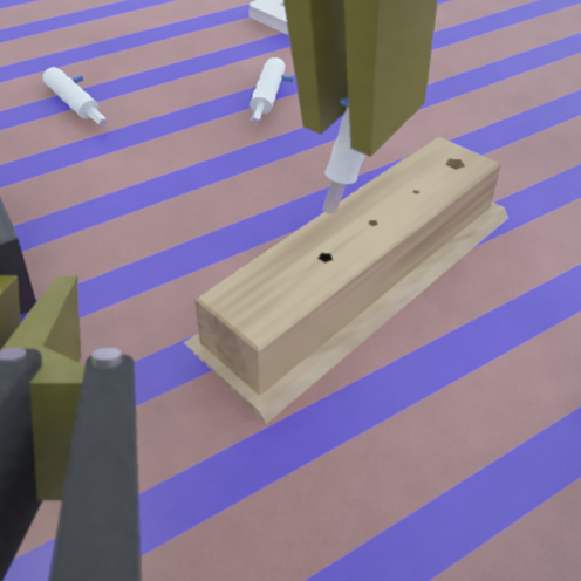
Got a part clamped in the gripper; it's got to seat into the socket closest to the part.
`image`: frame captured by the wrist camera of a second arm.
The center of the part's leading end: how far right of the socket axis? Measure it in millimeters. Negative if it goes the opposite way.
0
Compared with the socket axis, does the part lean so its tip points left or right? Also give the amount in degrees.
Left, 13 degrees
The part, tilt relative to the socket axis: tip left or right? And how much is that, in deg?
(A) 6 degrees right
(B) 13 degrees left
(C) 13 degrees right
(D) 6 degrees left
B
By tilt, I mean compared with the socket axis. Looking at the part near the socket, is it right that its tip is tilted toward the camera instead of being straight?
Yes
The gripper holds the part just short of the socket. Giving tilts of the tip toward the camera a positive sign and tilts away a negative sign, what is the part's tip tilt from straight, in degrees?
+10°
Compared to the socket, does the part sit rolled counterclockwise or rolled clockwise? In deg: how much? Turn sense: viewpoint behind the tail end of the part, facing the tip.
Hard to tell from this view: somewhere between 10 degrees clockwise and 19 degrees counterclockwise. I'd look again from closer, or from another side.
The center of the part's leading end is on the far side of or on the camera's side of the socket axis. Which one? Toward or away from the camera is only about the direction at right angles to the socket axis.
Far side
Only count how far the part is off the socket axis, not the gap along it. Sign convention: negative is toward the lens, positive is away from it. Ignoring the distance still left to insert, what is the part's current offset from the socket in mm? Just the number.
3
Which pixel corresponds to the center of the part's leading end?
(329, 210)
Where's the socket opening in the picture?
(325, 257)
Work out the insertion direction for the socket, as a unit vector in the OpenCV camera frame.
[0.06, 0.78, 0.63]
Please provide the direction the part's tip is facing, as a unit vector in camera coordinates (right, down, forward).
[-0.19, 0.83, 0.52]
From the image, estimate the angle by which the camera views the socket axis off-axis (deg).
47 degrees
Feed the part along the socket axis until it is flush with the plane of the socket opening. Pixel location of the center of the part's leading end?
(326, 248)
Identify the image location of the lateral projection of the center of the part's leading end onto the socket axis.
(327, 219)
